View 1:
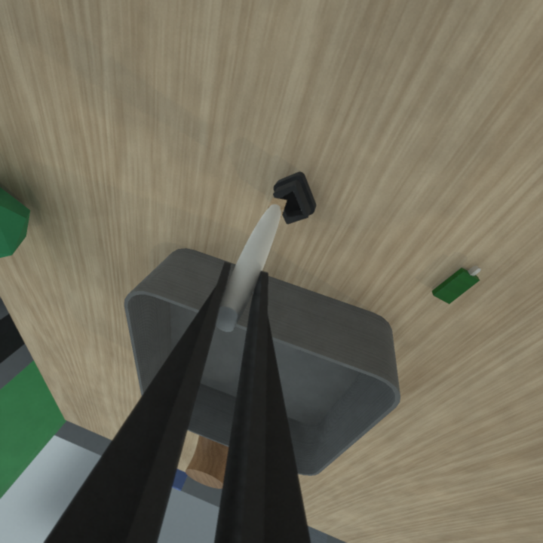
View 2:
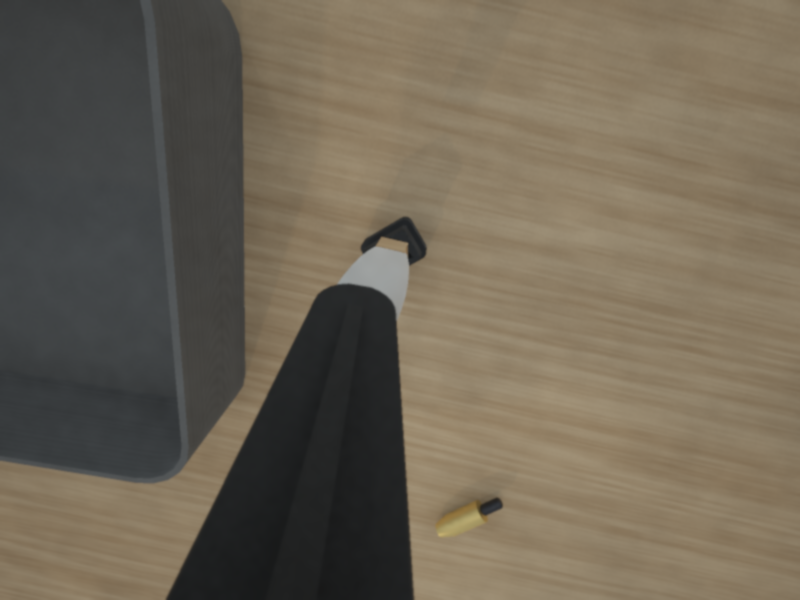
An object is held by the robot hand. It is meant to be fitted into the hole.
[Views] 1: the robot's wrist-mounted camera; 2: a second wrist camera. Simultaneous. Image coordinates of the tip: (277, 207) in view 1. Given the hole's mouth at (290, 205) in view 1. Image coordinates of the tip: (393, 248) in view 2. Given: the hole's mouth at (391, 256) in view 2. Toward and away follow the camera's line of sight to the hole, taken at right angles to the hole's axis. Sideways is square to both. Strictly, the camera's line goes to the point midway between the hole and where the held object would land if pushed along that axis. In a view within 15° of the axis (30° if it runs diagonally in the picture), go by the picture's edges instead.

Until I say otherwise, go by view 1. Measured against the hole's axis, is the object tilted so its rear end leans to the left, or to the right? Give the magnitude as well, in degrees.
3 degrees right
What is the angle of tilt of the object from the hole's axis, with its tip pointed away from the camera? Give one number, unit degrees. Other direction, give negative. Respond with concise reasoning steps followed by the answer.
Tip at (277, 207)
50 mm back along its center line: (246, 275)
If it were straight, that would be at (240, 267)
The difference has a component of 4.8 px further from the camera
At about 2.24 px/mm, that's 4.8 / 2.24 = 2.1 mm
Its rear end leans asin(2.1 / 50) = 2° that way, so its tip points nearer to the camera
=> -2
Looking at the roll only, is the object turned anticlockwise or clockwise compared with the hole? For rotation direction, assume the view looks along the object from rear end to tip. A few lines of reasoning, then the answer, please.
Across its tip, its midline runs from (271, 205) to (283, 210)
Matched to the hole, that would run from (271, 209) to (282, 205)
So it's rolled about 42° clockwise
=> Clockwise
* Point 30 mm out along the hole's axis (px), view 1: (275, 233)
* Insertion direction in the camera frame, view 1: [0.26, -0.57, 0.78]
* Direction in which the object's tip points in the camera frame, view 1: [0.22, -0.63, 0.75]
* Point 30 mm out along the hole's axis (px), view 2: (382, 285)
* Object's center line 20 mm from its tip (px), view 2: (383, 269)
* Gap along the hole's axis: 8.1 mm
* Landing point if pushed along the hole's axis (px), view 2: (395, 242)
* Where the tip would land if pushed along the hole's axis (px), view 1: (281, 201)
